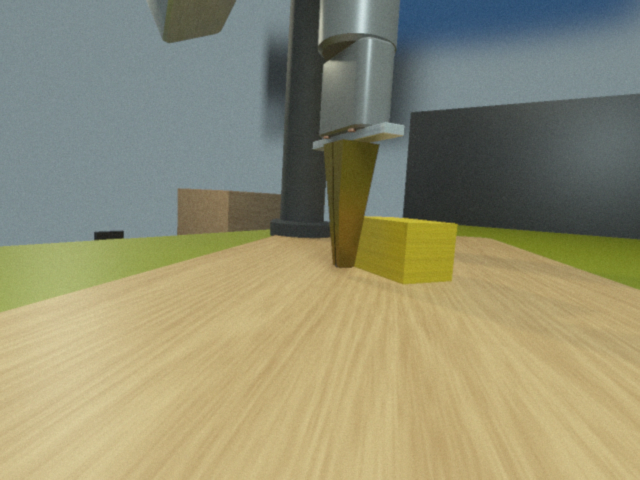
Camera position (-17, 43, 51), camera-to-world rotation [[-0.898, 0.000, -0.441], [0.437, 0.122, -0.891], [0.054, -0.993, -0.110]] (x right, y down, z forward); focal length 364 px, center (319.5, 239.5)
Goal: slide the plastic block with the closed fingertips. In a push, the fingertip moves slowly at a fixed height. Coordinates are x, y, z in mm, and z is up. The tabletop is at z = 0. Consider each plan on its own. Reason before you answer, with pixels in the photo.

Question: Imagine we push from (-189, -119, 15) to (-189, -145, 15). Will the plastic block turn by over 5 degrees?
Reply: Center of mass: (397, 246)
Path: (452, 266) to (423, 259)
The line of the push goes through the center of mass.
That leaves almost no lever to turn it.
Answer: No.

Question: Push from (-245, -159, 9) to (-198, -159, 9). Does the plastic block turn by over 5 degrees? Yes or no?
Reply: Center of mass: (397, 246)
Path: (466, 261) to (419, 263)
Looking along the push, its line passes 15 mm left of the center of mass.
Pushing on the left turns it clockwise.
Answer: Yes

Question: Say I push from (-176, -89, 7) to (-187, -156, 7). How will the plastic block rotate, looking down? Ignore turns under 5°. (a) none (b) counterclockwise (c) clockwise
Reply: Center of mass: (397, 246)
Path: (476, 292) to (409, 267)
The line of the push goes through the center of mass.
That leaves almost no lever to turn it.
Answer: a

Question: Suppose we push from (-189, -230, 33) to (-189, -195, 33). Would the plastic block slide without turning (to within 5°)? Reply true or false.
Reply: Center of mass: (397, 246)
Path: (358, 222) to (382, 225)
The line of the push goes through the center of mass.
That leaves almost no lever to turn it.
Answer: true
